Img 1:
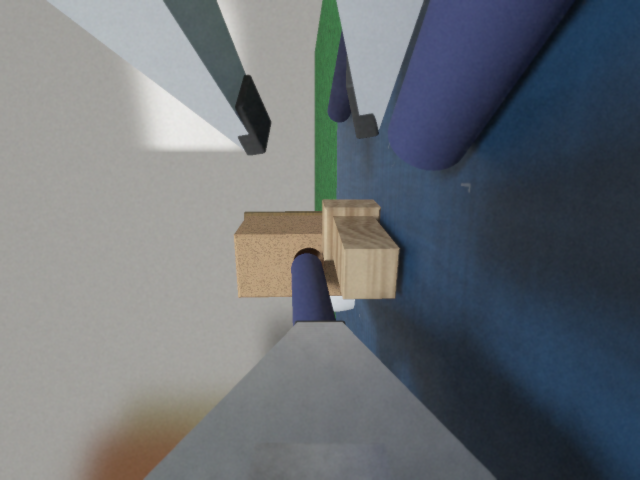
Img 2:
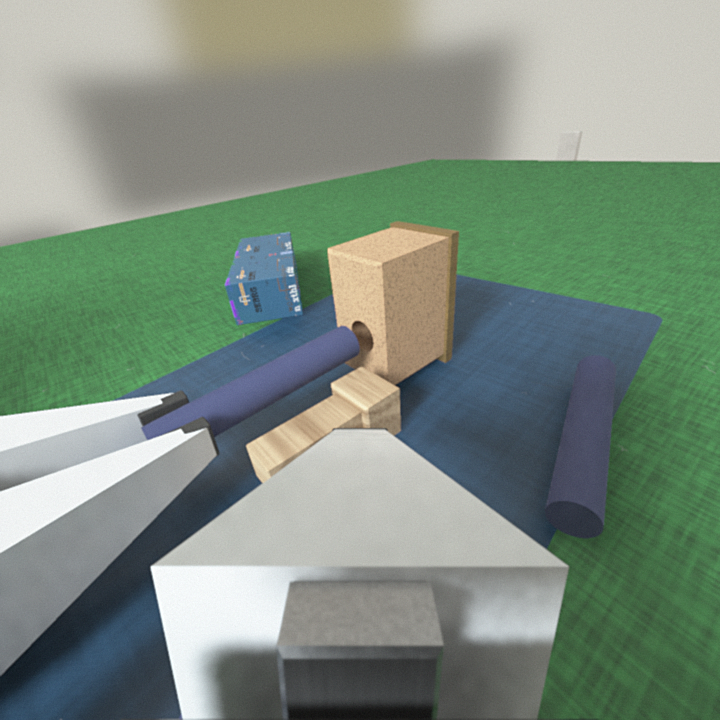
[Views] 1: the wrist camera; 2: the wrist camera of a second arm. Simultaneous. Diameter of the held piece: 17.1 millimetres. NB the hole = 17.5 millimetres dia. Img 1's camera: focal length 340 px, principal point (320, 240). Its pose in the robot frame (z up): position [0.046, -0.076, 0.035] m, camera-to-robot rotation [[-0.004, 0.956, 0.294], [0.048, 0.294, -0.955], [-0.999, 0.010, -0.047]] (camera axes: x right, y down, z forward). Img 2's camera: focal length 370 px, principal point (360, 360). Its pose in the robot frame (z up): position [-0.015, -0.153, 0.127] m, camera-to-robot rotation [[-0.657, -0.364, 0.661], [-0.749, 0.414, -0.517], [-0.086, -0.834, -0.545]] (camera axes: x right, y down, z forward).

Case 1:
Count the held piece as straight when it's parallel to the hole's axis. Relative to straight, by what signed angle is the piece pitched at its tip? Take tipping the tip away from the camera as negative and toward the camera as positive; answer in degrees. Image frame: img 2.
+2.6°

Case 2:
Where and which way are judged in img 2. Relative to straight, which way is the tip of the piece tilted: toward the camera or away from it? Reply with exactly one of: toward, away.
toward

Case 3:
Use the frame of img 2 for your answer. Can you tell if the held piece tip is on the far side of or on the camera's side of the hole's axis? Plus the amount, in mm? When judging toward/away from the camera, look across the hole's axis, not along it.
Camera's side, 0.6 mm

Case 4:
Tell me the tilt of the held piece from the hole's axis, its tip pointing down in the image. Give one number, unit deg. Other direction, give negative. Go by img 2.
-1.3

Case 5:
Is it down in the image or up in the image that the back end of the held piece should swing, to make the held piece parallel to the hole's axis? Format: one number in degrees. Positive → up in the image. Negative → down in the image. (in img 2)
+1.3

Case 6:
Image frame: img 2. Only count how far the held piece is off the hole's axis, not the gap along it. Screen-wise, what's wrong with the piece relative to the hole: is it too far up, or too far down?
It's too far up on the screen.

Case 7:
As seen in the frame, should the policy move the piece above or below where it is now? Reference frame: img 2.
Below
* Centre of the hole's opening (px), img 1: (308, 262)
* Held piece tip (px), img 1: (306, 268)
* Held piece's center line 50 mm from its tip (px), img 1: (313, 316)
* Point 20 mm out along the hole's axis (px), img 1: (309, 275)
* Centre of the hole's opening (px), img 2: (362, 336)
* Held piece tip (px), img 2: (348, 341)
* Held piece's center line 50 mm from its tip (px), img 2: (260, 388)
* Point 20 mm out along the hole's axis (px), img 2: (331, 351)
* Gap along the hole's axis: 9.0 mm
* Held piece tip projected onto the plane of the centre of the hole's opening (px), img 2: (361, 334)
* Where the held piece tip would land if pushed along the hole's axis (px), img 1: (306, 262)
